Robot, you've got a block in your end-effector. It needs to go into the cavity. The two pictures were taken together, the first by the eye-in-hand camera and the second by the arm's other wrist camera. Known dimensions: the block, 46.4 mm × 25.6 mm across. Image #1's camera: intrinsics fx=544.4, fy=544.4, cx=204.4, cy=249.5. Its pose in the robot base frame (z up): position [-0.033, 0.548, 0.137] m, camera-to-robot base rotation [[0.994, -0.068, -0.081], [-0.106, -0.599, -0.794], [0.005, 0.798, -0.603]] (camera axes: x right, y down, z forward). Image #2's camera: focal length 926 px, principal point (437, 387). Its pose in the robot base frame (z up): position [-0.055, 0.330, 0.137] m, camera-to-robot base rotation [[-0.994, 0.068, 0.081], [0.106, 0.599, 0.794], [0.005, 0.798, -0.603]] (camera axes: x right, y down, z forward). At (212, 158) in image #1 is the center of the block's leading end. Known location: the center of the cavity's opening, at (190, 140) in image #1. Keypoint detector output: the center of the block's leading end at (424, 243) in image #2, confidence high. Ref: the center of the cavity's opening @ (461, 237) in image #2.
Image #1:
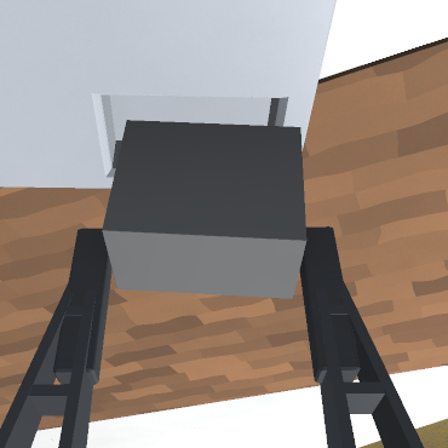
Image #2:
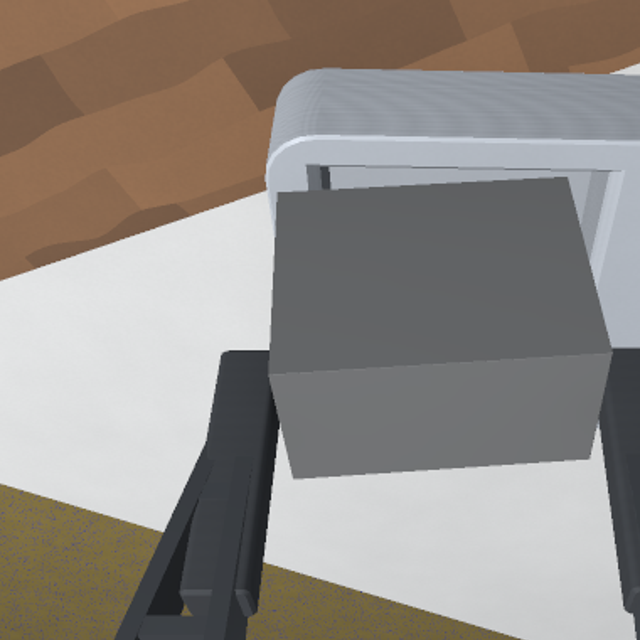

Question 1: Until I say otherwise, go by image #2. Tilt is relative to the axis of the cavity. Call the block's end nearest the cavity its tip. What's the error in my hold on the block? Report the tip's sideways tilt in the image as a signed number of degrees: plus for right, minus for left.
-4°

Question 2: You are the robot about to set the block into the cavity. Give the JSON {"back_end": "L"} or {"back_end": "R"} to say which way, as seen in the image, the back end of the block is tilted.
{"back_end": "R"}

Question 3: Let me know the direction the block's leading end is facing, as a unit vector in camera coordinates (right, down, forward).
[-0.08, -0.78, 0.62]

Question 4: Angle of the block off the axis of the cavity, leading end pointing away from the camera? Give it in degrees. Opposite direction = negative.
1

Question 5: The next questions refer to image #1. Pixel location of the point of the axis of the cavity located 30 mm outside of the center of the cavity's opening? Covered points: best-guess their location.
(188, 220)

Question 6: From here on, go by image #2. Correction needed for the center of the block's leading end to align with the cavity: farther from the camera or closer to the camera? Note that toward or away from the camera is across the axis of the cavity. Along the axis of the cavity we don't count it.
farther

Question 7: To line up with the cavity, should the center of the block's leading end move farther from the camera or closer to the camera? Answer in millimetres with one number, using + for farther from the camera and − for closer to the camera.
2.9

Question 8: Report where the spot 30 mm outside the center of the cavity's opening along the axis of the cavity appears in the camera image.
(465, 372)

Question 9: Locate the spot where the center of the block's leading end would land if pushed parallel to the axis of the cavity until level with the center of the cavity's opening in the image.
(424, 225)

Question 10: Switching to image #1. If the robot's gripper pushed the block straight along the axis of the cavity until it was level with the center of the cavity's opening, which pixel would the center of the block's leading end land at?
(212, 147)

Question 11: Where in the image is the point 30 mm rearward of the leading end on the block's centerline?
(205, 242)

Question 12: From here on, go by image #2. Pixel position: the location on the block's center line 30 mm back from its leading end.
(438, 380)

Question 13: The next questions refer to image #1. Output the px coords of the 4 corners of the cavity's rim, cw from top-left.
(100, 99), (280, 103), (267, 175), (111, 172)

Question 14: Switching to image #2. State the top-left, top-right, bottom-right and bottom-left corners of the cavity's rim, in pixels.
(319, 174), (611, 179), (585, 292), (330, 288)

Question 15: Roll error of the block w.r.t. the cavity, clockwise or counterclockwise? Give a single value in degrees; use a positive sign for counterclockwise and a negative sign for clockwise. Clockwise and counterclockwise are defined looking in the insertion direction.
2

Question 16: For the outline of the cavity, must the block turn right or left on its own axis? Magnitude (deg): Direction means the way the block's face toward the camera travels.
right, 2°

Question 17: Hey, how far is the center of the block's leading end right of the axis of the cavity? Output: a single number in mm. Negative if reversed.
-6.4

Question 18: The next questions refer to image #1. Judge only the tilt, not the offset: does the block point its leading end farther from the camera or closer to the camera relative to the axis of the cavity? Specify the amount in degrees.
closer, 1°

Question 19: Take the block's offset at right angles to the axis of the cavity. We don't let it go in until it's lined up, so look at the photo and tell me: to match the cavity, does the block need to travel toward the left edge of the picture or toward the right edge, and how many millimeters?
Toward the left edge, 6.5 mm
